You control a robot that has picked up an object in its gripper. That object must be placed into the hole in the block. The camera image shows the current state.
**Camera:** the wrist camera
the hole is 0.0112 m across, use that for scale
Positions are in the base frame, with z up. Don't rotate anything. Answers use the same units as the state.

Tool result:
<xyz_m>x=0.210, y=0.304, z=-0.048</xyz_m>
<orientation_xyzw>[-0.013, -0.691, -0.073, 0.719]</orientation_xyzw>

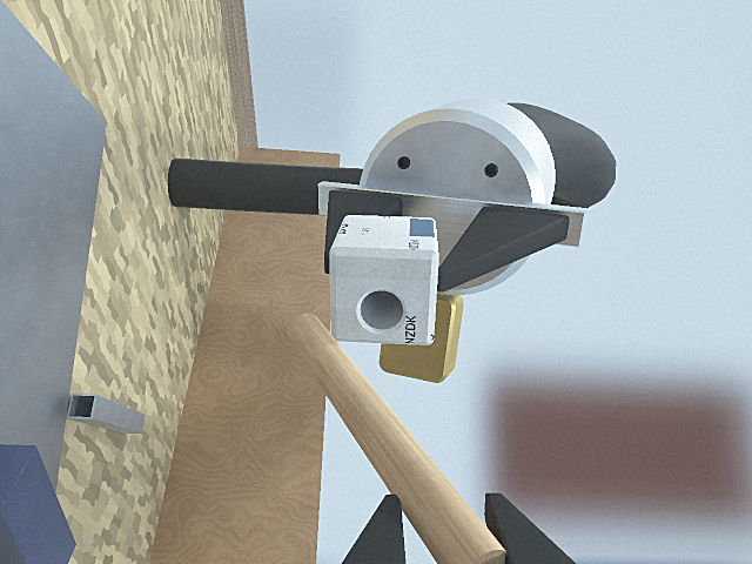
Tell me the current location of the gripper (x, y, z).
x=0.210, y=0.304, z=-0.048

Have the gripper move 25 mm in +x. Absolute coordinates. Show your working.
Now at x=0.210, y=0.304, z=-0.048
Move by x=0.025, y=0.000, z=0.000
x: 0.210 + 0.025 = 0.235
y: 0.304 + 0.000 = 0.304
z: -0.048 + 0.000 = -0.048
Final answer: x=0.235, y=0.304, z=-0.048
